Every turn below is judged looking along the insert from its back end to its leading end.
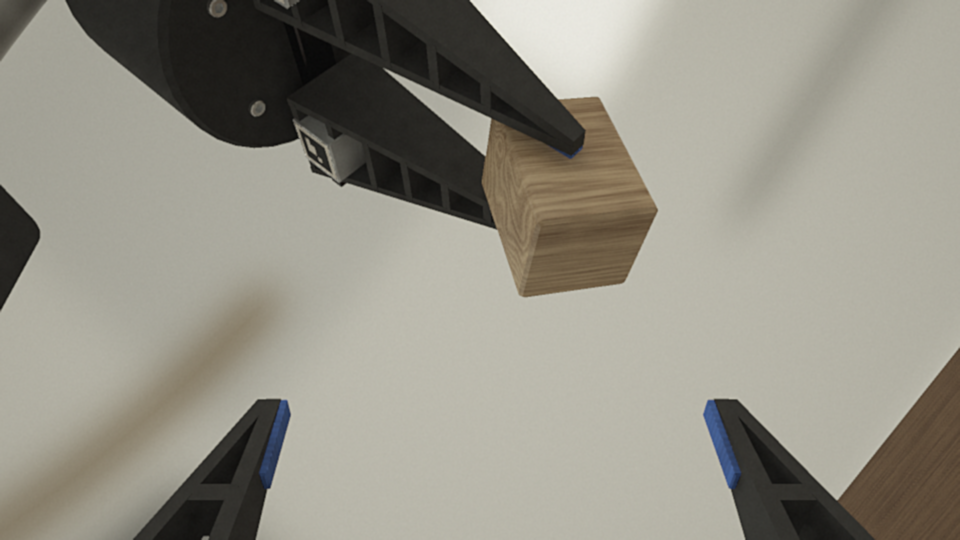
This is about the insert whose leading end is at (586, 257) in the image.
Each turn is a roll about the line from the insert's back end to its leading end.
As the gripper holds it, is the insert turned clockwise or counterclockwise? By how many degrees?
counterclockwise, 7.5 degrees
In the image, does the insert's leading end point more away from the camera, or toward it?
toward
